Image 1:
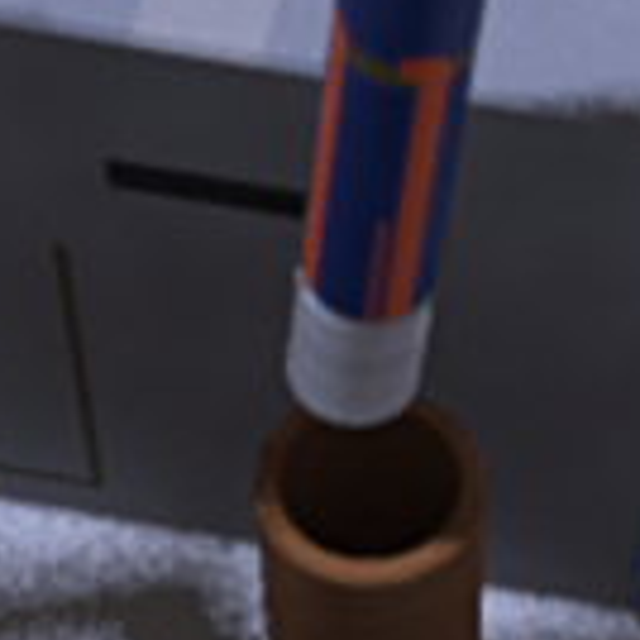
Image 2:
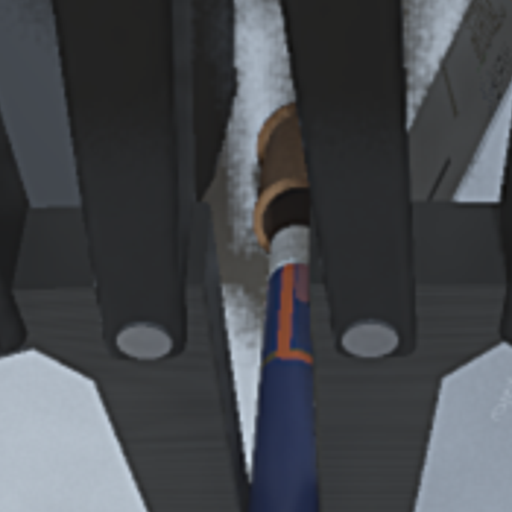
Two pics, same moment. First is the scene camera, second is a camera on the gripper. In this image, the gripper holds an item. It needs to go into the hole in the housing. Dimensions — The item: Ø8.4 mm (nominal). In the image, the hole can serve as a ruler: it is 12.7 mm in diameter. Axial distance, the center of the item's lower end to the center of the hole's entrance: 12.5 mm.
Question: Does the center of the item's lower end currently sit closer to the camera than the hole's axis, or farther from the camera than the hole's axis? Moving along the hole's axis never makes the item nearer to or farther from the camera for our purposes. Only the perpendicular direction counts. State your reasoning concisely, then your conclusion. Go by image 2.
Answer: Image 2: leading end at (298, 247), hole at (300, 222)
Image 1: leading end at (351, 379), hole at (369, 482)
Let g be the gap along the axis, d the offset away from image 2's camera, and s the offset to the right in image 2
s ≈ 0.1 mm
In image 2 it looks 3.8 mm out along the axis: 0.38 g + 0.93 d = 3.8
In image 1 it looks 6.6 mm out along the axis: 0.53 g + 0.04 d + 0.85 s = 6.6
Solving: g = 12.4 mm, d = -1.0 mm
Answer: Closer
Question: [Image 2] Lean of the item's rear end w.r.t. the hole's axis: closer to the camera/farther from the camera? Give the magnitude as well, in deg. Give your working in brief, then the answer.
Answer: Leading end at (298, 247)
50 mm back along its center line: (286, 451)
If it were straight, that would be at (281, 412)
The difference has a component of 40.1 px farther from the camera
At about 7.07 px/mm, that's 40.1 / 7.07 = 5.7 mm
Its rear end leans asin(5.7 / 50) = 7° that way, so its leading end points closer to the camera
Answer: 7° farther
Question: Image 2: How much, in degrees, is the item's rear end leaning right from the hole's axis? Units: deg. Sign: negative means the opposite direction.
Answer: 1
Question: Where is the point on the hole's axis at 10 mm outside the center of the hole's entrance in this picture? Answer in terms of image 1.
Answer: (366, 400)
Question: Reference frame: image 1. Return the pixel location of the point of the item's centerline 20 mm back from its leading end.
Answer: (381, 184)
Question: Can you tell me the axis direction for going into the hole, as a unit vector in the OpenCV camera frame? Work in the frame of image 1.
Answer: [0.01, 0.47, 0.88]
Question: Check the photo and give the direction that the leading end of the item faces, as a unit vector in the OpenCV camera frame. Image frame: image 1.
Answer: [-0.10, 0.50, 0.86]
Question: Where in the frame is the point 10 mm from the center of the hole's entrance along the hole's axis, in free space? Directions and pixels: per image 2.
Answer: (297, 246)
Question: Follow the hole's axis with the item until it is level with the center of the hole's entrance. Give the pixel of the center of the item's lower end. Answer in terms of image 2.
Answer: (301, 217)
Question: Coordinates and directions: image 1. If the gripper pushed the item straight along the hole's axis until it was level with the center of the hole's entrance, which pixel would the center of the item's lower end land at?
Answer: (355, 482)
